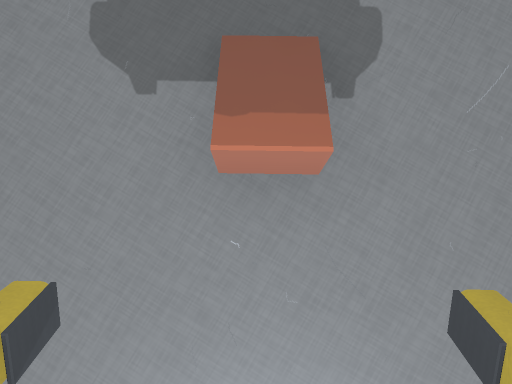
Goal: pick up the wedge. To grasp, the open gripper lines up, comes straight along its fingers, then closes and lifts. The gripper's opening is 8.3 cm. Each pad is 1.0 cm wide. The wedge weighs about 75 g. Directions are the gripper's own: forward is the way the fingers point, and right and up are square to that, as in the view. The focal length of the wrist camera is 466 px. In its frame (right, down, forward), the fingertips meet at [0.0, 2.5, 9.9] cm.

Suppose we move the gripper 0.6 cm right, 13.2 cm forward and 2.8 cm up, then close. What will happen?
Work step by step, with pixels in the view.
Open fingertips: [182, 112] and [359, 115]
Their height above the table: 1.4 cm
Way in: clear.
The fingers overlap it by 3.1 cm from their tips.
Width at the pads: 4.8 cm
Once gripped, the pads press on it head-on.
Weight: about 75 g
Center of mass: [270, 114]
The pads can hold that.
Answer: It's held firmly, and lifts cleanly.
